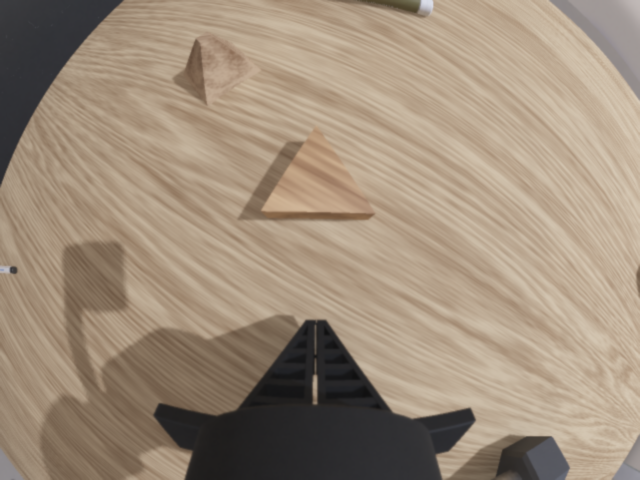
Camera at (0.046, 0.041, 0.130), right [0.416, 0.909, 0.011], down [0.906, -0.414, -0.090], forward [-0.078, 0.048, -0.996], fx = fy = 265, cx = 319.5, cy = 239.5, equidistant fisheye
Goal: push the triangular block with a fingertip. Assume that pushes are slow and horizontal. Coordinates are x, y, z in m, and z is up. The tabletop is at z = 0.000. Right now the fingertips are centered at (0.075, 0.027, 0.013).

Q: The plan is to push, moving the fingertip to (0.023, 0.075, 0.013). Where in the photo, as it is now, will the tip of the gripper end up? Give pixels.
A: (364, 186)

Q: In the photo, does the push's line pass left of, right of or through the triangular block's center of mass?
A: Right of it

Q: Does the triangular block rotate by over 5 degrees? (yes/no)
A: yes

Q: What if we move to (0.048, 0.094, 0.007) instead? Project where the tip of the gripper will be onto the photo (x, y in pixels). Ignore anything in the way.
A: (416, 221)
